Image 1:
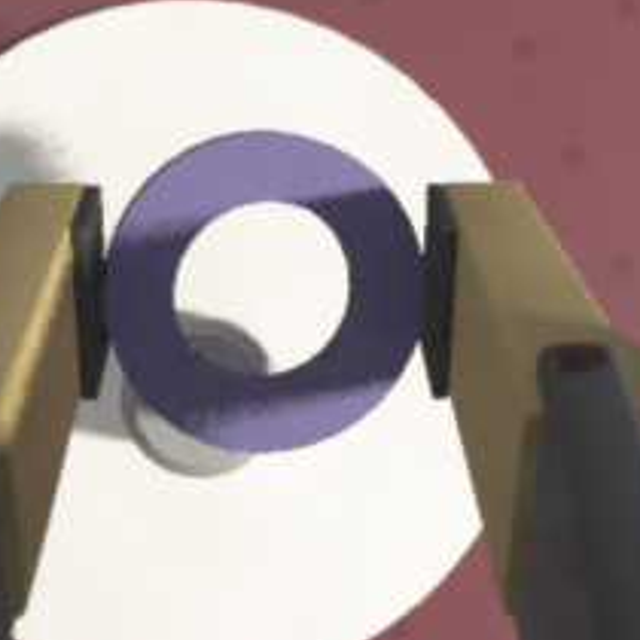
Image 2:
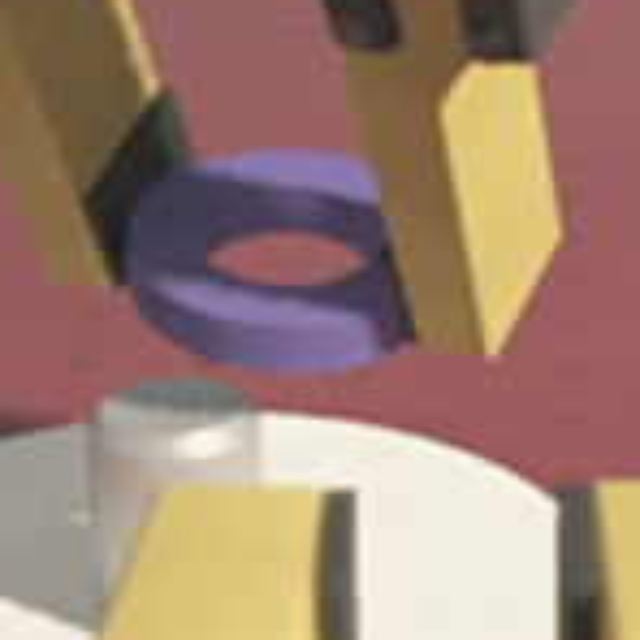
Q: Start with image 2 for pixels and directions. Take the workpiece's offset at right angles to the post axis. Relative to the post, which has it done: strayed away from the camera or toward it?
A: away
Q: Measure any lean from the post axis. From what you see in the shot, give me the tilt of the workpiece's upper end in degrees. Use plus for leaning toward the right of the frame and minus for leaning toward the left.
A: 2°
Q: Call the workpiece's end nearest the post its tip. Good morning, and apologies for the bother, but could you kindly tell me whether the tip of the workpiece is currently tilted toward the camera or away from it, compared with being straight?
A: Away
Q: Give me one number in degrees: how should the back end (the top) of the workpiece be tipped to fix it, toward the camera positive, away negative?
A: -12°
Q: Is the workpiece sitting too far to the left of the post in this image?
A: No
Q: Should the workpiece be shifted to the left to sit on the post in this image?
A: Yes
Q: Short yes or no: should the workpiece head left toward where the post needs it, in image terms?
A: Yes
